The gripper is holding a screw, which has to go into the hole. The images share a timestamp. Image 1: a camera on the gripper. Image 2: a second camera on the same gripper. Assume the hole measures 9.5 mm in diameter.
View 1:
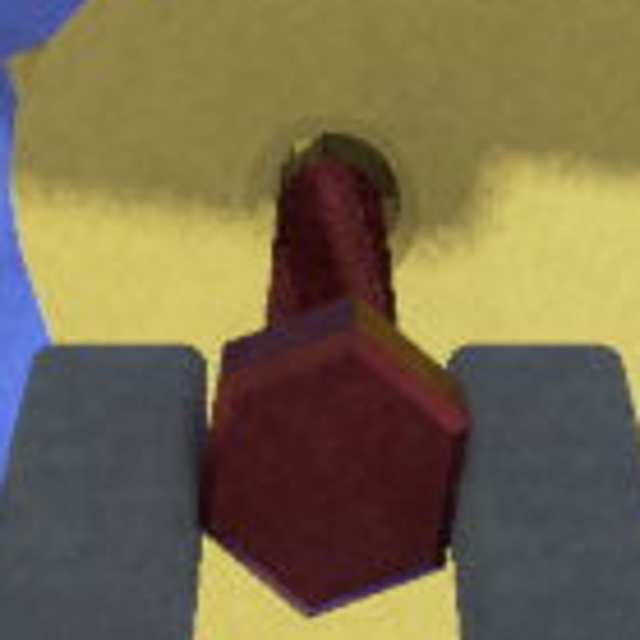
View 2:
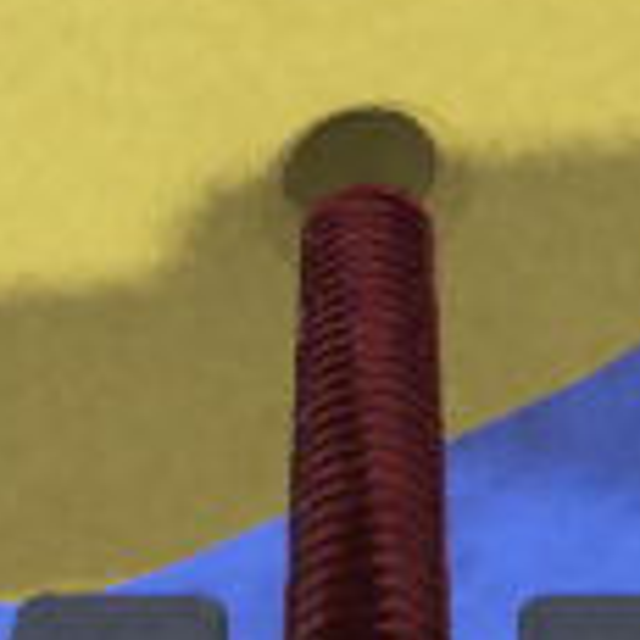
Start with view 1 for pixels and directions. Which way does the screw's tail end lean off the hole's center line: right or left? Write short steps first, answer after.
Tip at x=330, y=213
30 mm back along its center line: x=331, y=366
If it were straight, that would be at x=209, y=362
The difference has a component of 118.5 px right
At about 17.39 px/mm, that's 118.5 / 17.39 = 6.8 mm
Its tail end leans asin(6.8 / 30) = 13° that way, so its tip points left
=> right
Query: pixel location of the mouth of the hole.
x=331, y=204
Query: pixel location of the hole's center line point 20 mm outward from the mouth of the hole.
x=259, y=291
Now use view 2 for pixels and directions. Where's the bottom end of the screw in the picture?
x=368, y=235
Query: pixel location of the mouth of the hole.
x=367, y=192
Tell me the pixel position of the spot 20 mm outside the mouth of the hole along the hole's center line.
x=455, y=425
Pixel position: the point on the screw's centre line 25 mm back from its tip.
x=367, y=564
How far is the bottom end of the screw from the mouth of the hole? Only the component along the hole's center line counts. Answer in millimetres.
3.4 mm
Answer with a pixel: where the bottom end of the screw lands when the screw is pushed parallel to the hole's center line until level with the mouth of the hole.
x=355, y=199
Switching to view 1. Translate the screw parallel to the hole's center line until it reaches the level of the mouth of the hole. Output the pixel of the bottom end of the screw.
x=341, y=199
